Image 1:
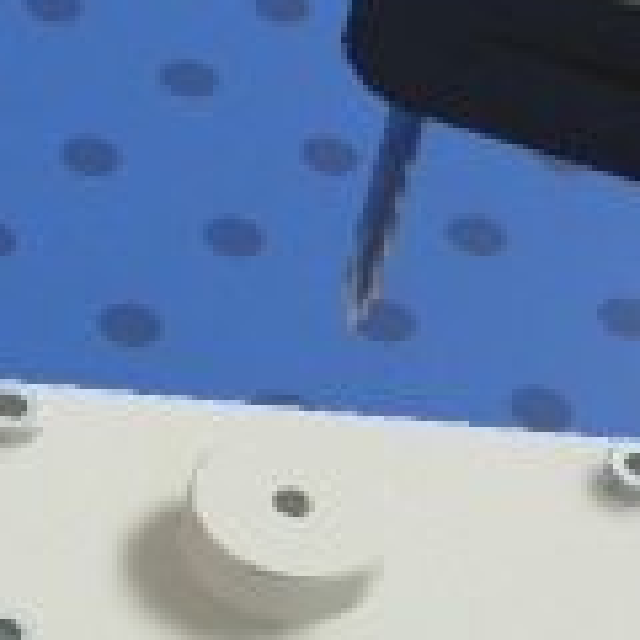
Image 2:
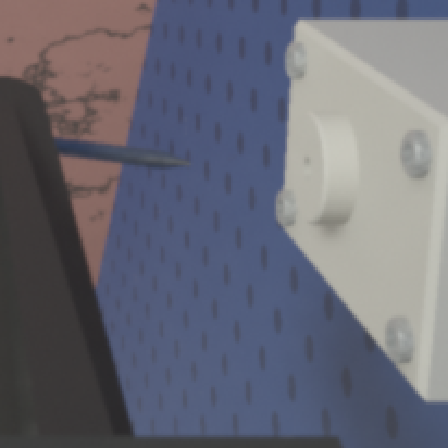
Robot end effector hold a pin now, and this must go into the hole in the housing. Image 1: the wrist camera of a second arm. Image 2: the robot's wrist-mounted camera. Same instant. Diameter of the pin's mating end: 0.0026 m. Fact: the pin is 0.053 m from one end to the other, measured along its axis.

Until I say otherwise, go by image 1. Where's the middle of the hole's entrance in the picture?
[292, 502]
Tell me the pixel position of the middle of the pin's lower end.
[349, 328]
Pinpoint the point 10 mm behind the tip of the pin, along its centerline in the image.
[382, 208]
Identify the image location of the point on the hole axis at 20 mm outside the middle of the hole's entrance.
[343, 303]
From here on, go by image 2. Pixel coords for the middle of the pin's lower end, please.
[190, 163]
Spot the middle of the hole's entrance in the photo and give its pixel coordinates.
[307, 168]
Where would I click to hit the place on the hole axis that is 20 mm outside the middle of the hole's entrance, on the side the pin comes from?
[165, 168]
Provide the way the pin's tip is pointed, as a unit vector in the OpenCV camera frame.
[0.99, 0.13, 0.08]
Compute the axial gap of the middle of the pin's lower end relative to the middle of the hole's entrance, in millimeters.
17
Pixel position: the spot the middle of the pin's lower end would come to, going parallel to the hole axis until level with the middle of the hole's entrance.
[310, 163]
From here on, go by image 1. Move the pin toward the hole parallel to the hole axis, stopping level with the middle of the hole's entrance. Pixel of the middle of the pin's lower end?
[305, 494]
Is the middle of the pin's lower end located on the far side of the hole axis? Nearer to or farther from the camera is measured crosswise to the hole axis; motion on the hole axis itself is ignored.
Yes
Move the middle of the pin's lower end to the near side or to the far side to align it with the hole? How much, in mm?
1 mm to the near side
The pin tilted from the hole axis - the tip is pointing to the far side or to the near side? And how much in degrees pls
9° to the near side
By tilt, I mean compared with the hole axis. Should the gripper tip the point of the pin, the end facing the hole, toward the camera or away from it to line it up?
Away from it
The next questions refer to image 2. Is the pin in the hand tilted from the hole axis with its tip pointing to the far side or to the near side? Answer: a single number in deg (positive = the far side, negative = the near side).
5
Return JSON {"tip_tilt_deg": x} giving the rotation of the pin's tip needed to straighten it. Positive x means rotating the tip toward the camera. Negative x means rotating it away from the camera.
{"tip_tilt_deg": 5}
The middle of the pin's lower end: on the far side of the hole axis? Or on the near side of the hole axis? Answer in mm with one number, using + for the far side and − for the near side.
-1
